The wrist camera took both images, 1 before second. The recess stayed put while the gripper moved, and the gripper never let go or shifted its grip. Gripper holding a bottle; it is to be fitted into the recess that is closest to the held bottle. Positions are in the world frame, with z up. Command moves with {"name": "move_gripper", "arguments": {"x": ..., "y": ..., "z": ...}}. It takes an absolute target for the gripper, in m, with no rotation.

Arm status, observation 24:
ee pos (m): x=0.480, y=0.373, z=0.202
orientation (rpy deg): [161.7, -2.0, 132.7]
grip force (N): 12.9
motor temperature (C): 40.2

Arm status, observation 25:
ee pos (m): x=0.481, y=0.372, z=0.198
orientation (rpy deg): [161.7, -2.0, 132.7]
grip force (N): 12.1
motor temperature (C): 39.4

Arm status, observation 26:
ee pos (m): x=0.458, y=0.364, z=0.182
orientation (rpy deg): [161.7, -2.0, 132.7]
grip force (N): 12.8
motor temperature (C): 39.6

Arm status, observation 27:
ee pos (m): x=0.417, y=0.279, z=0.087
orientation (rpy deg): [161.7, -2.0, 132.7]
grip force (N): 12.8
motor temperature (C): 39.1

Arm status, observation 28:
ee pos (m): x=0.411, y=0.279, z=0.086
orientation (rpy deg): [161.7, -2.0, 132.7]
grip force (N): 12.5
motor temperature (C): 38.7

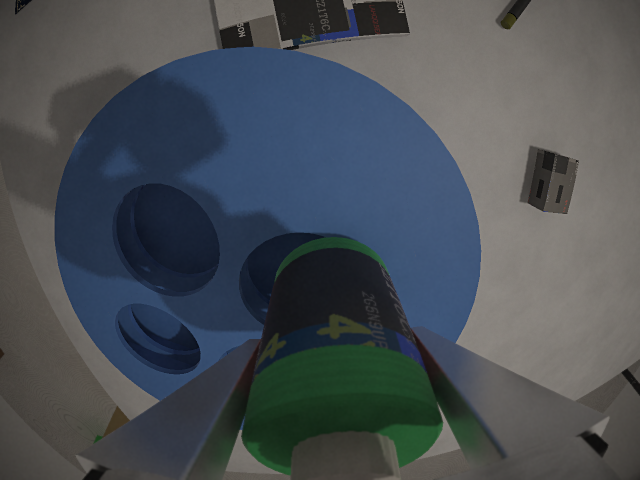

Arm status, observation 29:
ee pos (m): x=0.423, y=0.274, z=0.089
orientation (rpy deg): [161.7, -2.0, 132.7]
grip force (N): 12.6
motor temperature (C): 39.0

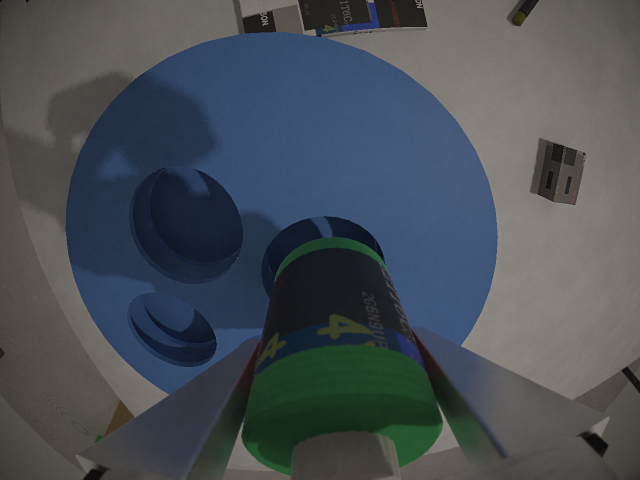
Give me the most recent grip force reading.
12.6 N

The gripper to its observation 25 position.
{"name": "move_gripper", "arguments": {"x": 0.481, "y": 0.372, "z": 0.198}}
